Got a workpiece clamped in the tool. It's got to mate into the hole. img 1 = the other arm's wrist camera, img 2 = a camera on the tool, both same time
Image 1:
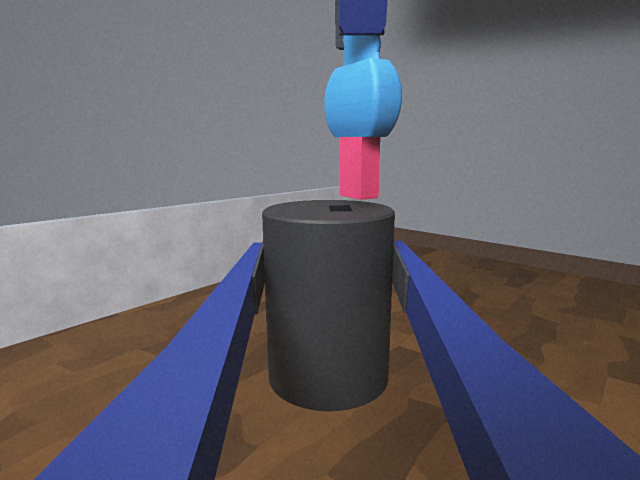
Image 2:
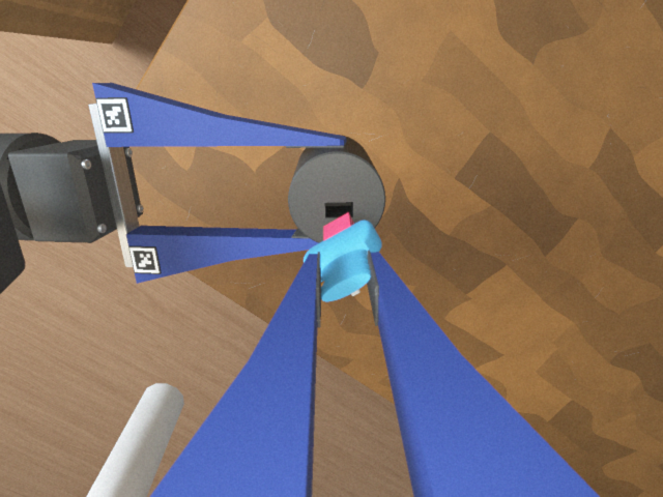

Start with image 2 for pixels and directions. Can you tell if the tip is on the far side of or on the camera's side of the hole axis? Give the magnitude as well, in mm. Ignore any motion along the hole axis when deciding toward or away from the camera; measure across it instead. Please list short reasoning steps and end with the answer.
Image 2: tip at (339, 225), hole at (339, 210)
Image 1: tip at (358, 196), hole at (340, 208)
Let g be the gap along the axis, d the offset away from image 2's camera, and s the offset to the right in image 2
s ≈ -0.4 mm
In image 2 it looks 7.3 mm out along the axis: 0.29 g + 0.96 d = 7.3
In image 1 it looks 4.0 mm out along the axis: 0.99 g + 0.02 d + 0.16 s = 4.0
Solving: g = 4.0 mm, d = 6.4 mm
Answer: 6.4 mm to the far side
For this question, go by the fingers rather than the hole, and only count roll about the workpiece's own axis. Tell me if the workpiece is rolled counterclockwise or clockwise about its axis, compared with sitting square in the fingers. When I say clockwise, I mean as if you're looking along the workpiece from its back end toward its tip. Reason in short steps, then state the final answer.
Across its tip, its midline runs from (328, 231) to (351, 219)
Square in the fingers, that would run from (326, 225) to (353, 225)
So it's rolled about 29° counterclockwise
Answer: counterclockwise
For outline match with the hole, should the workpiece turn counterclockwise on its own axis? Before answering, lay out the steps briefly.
Across its tip, its midline runs from (328, 231) to (351, 219)
Matched to the hole, that would run from (326, 225) to (353, 225)
So it's rolled about 29° counterclockwise
Answer: no
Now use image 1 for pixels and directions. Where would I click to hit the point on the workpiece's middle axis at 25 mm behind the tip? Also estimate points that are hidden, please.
(359, 123)
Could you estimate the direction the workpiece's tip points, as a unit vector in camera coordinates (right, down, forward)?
[0.01, 0.97, 0.24]
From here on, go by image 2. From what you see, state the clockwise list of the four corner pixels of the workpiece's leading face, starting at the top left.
(324, 225), (347, 212), (355, 225), (332, 237)
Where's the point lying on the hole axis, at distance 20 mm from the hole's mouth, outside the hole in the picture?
(340, 223)
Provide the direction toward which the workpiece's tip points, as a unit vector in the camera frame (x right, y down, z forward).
[-0.01, -0.37, 0.93]
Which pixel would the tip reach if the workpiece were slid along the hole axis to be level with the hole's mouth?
(339, 222)
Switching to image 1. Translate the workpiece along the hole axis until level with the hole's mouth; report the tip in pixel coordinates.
(358, 207)
